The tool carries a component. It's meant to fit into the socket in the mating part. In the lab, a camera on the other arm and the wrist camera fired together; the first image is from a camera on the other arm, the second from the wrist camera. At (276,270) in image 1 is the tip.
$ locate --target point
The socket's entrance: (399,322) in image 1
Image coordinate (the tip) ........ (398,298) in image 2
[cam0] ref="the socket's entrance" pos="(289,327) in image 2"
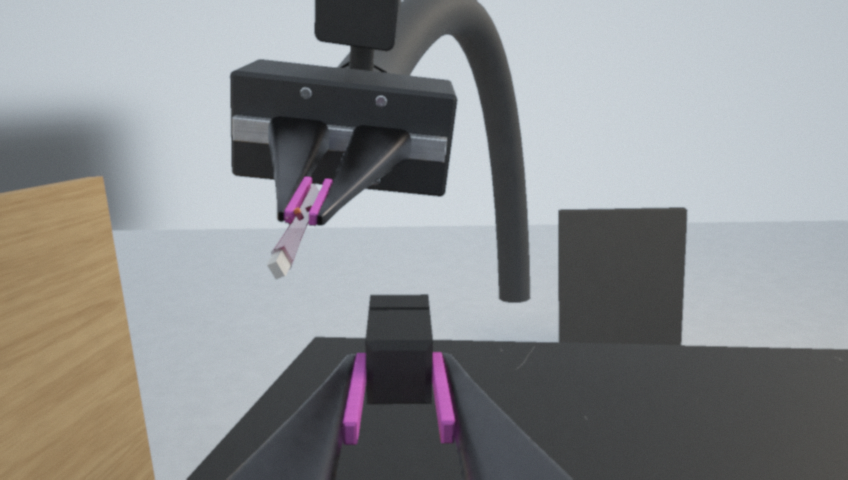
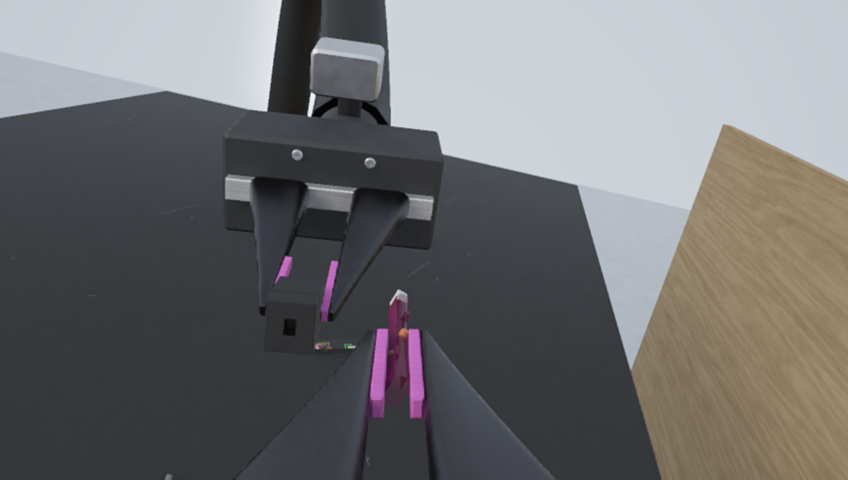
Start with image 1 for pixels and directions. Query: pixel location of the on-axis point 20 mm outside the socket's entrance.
(399,288)
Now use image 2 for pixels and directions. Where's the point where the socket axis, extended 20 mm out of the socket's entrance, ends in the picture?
(277,357)
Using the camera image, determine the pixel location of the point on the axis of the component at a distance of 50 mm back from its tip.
(397,371)
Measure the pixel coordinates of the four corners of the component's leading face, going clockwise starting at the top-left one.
(398,289), (407,294), (398,307), (390,302)
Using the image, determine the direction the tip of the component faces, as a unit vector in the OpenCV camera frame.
[-0.03, -0.19, 0.98]
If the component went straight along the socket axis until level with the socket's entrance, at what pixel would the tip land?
(398,295)
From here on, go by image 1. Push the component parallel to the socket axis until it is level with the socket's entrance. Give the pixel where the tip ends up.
(273,275)
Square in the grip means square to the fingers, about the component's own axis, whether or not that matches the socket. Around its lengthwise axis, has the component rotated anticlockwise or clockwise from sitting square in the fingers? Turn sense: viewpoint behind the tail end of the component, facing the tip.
Clockwise
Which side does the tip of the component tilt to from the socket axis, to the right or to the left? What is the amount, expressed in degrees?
Left, 1°
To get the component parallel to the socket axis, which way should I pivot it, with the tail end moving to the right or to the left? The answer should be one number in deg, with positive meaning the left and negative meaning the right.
1
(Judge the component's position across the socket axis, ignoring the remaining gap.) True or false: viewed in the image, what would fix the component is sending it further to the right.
True
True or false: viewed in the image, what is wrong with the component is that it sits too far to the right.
False
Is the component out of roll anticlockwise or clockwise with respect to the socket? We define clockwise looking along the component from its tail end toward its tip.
Clockwise
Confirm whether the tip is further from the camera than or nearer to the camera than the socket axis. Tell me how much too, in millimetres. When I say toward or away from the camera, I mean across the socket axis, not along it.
Nearer, 6.1 mm
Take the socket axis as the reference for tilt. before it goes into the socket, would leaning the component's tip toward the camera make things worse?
no
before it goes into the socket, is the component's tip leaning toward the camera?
no
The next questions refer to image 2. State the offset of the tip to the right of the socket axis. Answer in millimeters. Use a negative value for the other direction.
29.5
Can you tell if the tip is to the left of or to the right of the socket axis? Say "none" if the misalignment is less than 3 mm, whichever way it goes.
Right
